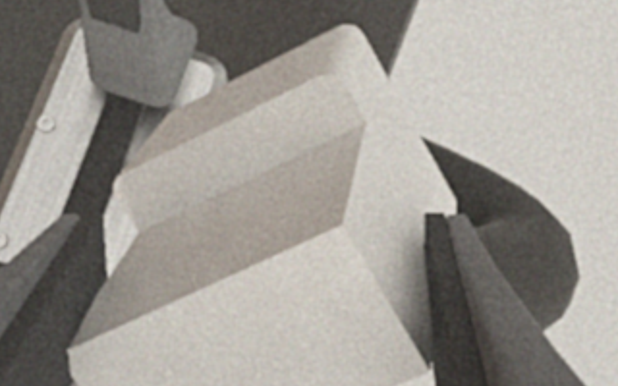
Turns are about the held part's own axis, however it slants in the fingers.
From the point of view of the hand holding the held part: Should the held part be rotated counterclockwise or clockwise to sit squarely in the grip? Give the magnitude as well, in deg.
clockwise, 29 degrees
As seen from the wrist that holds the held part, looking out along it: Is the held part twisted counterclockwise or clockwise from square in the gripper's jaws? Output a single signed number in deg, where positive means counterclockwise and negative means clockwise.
29
